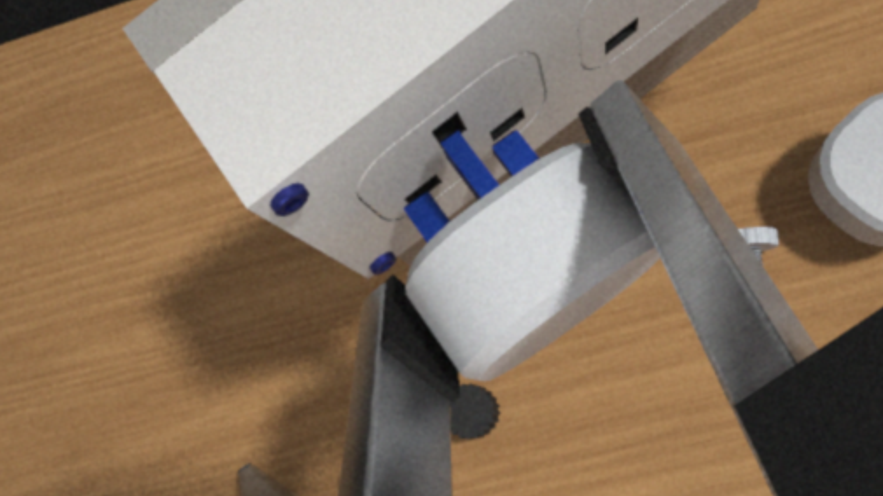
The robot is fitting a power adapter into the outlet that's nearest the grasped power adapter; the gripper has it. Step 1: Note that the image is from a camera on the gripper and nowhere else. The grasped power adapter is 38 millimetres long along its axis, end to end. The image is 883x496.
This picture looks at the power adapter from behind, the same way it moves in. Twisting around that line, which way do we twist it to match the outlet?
Counterclockwise.
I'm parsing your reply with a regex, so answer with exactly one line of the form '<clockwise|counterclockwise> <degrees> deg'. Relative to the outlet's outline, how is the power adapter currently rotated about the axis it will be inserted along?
clockwise 4 deg
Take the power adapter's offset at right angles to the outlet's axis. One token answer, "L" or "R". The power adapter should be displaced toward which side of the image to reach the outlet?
R
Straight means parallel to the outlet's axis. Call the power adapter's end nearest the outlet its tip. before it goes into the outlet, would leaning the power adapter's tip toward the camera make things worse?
yes
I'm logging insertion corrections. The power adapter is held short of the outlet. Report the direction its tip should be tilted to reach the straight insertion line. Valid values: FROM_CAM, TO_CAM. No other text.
FROM_CAM
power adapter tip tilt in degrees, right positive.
2
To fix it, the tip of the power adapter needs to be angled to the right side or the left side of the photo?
It needs to be angled to the left side.
